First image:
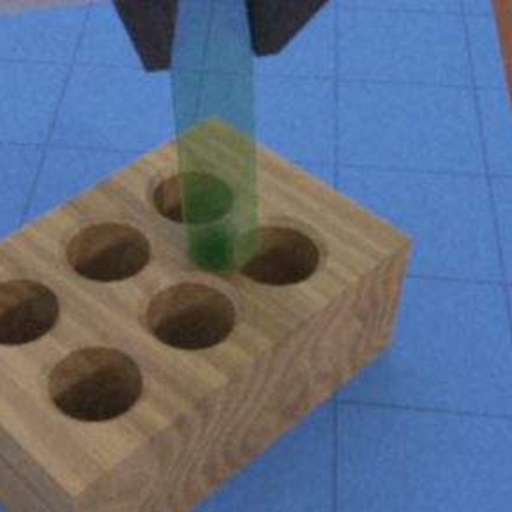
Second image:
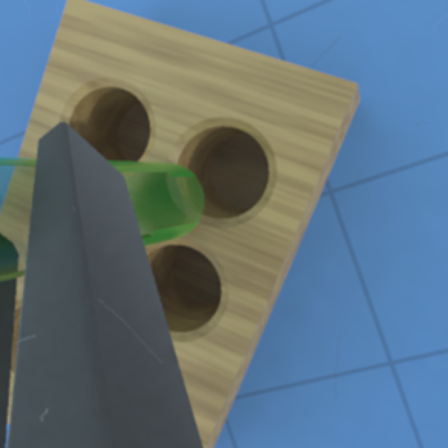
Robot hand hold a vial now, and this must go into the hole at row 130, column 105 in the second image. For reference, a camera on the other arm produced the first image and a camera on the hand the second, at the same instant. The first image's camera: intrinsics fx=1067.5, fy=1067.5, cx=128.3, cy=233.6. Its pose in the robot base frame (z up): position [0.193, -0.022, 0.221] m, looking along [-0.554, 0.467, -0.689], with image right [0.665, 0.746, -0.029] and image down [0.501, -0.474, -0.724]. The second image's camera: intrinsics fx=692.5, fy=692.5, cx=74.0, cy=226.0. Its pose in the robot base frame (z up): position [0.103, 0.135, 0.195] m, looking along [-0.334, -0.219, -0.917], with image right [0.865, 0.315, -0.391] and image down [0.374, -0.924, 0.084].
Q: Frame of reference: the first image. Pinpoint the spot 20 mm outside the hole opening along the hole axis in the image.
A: (194, 130)
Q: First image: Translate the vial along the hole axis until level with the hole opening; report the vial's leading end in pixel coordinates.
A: (222, 251)
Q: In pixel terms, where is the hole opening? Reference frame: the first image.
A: (193, 192)
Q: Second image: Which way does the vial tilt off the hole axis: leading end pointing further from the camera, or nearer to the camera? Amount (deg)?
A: Nearer, 5°
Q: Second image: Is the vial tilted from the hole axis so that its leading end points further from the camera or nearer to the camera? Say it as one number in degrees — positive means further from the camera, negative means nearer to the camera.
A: -5
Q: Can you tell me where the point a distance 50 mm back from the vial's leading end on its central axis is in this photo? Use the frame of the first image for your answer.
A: (211, 71)
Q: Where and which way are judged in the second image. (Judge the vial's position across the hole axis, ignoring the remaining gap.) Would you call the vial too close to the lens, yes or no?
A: Yes
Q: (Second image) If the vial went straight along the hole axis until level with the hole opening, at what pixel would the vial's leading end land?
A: (169, 200)
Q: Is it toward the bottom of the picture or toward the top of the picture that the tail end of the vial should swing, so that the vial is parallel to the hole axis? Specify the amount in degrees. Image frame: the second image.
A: Down, 1°
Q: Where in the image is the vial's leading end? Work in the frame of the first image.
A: (222, 248)
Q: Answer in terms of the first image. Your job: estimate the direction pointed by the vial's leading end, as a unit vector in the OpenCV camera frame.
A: [0.10, 0.76, 0.65]
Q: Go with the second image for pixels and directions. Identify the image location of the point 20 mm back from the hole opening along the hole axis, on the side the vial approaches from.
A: (72, 126)
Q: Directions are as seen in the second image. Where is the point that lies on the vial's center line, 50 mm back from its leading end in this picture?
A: (61, 212)
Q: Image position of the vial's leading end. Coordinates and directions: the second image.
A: (168, 201)
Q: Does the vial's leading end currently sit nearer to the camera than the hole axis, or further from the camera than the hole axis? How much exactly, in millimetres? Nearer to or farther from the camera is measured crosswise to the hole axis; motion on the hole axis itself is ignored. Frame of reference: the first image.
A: Nearer, 21 mm
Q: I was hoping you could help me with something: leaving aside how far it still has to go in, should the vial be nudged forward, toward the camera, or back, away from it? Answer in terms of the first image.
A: back
